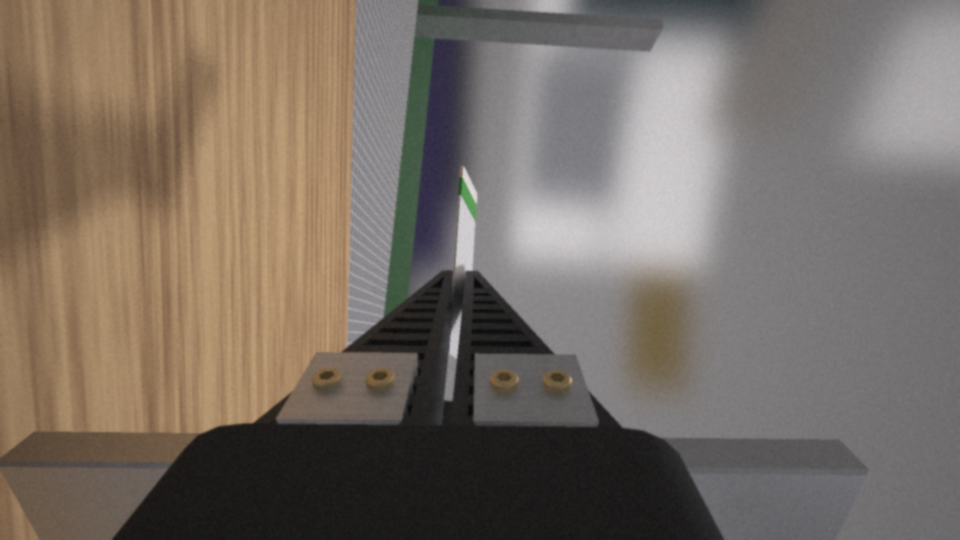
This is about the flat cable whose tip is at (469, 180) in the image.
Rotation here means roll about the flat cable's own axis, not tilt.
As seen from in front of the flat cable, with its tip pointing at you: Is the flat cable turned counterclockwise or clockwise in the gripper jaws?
clockwise
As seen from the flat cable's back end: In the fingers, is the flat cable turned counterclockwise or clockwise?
counterclockwise
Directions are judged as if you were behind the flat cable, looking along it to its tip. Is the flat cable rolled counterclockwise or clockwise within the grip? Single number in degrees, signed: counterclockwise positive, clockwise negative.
14
